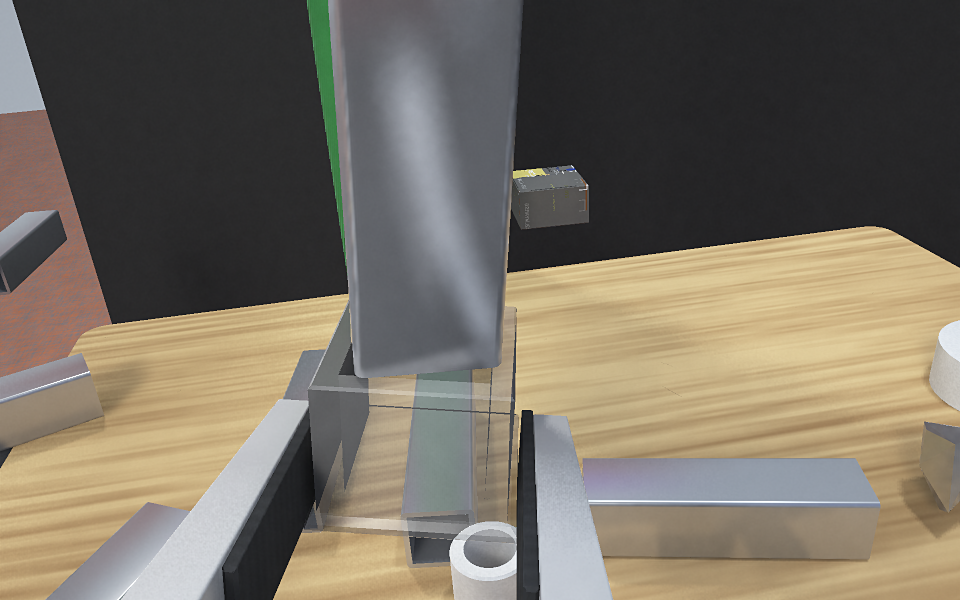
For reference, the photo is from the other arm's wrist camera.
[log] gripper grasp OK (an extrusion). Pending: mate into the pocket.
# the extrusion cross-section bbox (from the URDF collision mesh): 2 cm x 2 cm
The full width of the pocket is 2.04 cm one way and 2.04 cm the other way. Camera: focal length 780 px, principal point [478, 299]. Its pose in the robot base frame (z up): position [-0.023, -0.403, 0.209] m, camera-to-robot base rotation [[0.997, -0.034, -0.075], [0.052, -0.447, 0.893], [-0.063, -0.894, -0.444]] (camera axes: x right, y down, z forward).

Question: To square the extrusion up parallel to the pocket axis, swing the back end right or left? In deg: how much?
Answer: Right, 0.7°
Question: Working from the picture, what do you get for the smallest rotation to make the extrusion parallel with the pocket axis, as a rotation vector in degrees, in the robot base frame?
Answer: [-7, 0, 1]
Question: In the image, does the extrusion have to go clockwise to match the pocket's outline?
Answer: Yes.
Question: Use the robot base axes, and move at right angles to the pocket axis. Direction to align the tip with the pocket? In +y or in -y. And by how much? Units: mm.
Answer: 0.0 mm
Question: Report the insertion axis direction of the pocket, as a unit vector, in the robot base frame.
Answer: [-0.10, -0.01, -1.00]
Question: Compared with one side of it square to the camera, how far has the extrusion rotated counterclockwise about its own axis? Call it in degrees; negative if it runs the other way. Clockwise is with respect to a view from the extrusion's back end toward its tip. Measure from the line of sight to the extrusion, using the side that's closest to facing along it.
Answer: 6.0
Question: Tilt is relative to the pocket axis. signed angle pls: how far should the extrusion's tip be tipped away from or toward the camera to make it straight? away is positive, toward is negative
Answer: -7.2°
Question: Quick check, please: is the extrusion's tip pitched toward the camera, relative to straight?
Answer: No
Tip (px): [422, 329]
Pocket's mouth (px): [423, 342]
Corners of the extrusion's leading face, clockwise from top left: [349, 296], [478, 288], [503, 366], [354, 379]
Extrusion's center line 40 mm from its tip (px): [419, 49]
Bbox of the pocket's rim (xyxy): [338, 306, 495, 383]
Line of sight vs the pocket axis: 60.7°
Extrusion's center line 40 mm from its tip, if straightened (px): [423, 40]
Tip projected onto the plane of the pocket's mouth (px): [421, 342]
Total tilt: 7.3°
